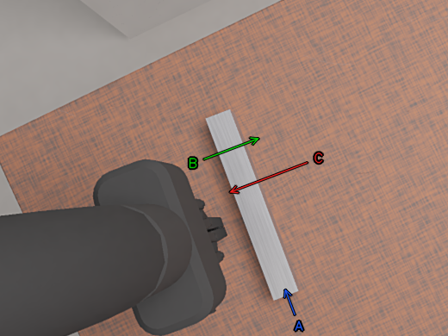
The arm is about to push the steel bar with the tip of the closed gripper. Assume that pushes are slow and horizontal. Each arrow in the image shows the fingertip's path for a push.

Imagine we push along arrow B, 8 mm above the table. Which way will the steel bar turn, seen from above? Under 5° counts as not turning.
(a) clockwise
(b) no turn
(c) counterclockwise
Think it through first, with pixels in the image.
The push goes from [203, 159] to [257, 138].
In the image, it goes mostly right.
The center of mass is at [253, 203].
The push's line passes above the center of mass.
Pushing right, above the center of mass, turns it clockwise.
Answer: a
